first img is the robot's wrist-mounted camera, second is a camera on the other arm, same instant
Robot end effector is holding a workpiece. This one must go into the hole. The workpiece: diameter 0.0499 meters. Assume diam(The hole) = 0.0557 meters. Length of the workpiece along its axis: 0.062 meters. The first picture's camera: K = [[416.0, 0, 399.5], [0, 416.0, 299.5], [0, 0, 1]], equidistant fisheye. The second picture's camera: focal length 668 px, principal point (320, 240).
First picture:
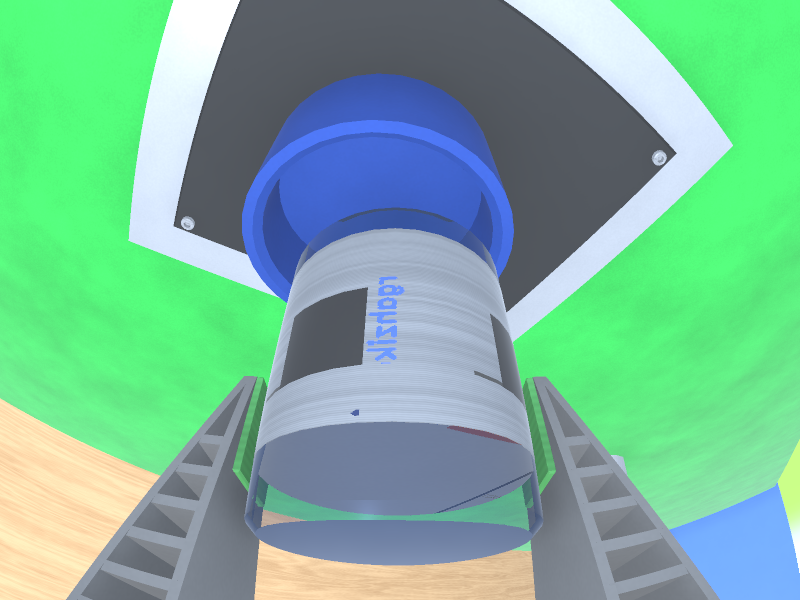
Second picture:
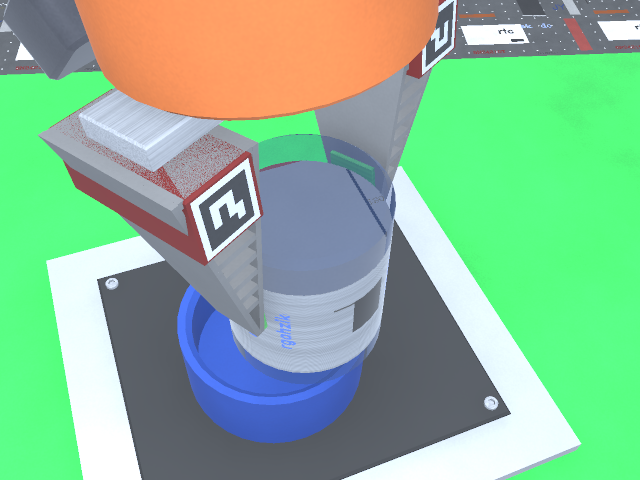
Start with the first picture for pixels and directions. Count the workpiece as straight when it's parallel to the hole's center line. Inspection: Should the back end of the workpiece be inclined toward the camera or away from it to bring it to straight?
The back end should be inclined 2° away from the camera.
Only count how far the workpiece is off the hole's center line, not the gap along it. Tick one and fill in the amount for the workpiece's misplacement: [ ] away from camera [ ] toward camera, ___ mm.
Away from camera, 10.3 mm
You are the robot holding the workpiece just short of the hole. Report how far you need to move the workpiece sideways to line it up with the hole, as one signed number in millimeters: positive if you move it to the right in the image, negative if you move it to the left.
-5.1 mm
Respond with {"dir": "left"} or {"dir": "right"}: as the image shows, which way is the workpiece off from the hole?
{"dir": "right"}
